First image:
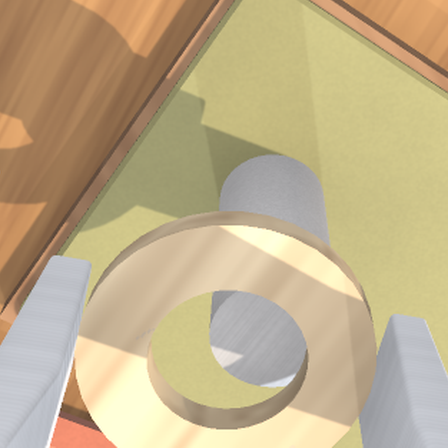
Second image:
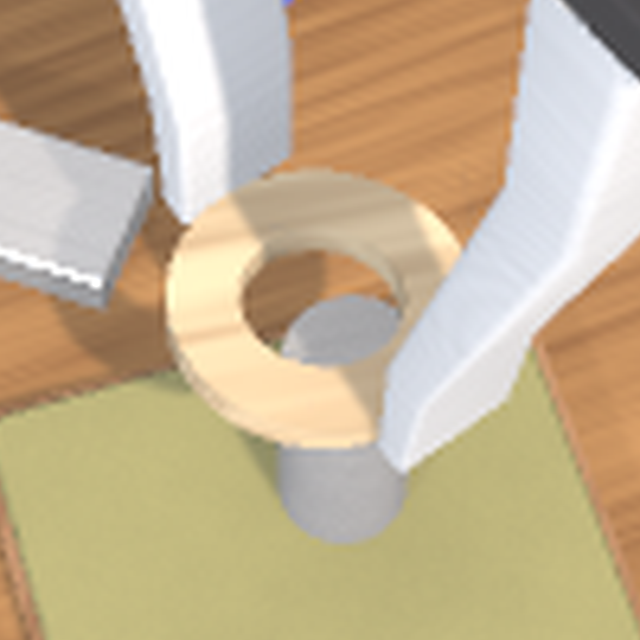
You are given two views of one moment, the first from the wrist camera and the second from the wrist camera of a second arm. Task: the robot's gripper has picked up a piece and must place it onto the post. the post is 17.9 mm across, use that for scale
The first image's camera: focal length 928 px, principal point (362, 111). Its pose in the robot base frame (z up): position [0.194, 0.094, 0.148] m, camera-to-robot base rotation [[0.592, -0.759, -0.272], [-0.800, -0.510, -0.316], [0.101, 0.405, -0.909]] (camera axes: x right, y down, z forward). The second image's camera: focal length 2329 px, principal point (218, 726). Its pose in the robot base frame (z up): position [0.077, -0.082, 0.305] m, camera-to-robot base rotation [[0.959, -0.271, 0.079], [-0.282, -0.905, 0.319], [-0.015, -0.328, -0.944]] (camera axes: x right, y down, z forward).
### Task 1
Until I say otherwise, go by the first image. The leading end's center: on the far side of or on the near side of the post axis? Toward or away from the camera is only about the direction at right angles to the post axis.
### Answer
near side
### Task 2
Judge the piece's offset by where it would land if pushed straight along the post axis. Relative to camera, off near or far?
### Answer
Near
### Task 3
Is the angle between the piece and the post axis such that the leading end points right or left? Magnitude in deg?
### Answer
right, 1°
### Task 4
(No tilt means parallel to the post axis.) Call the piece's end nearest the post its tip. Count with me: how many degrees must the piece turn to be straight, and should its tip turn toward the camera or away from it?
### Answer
6 degrees, toward the camera.
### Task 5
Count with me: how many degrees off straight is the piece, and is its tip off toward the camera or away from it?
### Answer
6 degrees, away from the camera.
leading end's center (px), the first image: (229, 342)
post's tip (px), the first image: (275, 335)
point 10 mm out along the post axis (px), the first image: (276, 384)
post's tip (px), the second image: (353, 358)
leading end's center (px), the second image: (319, 318)
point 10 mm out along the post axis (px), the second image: (356, 319)
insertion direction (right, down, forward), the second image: [0.02, 0.33, 0.94]
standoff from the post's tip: 2 mm
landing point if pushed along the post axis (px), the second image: (318, 326)
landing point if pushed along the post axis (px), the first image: (230, 331)
